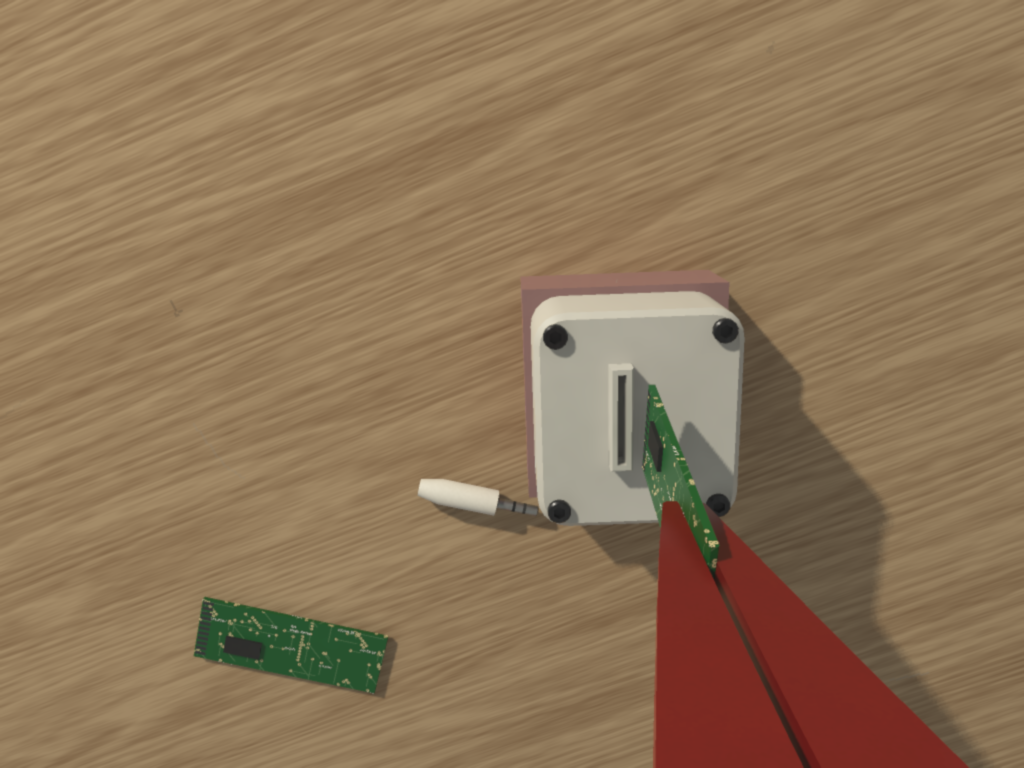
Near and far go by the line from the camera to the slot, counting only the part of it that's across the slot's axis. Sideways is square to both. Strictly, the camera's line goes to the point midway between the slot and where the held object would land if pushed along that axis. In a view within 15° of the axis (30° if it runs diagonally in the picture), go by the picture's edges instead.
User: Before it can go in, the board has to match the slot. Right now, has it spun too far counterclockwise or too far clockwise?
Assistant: clockwise
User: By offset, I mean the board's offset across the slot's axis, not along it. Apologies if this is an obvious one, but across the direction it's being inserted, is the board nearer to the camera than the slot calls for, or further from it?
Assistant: further
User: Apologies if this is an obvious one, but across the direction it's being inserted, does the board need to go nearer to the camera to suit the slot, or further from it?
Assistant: nearer
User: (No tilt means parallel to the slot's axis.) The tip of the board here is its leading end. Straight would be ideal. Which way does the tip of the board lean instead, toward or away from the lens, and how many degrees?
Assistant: Toward the lens, 8°
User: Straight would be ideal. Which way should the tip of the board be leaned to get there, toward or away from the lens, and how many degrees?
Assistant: Away from the lens, 8°
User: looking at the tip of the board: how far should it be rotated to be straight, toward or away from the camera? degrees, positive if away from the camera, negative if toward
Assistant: +8°
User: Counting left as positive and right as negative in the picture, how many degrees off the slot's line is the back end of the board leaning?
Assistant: 4°
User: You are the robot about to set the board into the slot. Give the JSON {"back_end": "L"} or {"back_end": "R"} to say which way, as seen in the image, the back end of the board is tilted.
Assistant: {"back_end": "L"}
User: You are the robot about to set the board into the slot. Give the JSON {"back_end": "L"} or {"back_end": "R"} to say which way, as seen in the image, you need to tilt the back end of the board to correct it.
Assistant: {"back_end": "R"}
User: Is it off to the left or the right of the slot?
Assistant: right
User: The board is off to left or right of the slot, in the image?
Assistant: Right
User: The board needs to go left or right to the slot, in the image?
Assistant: Left
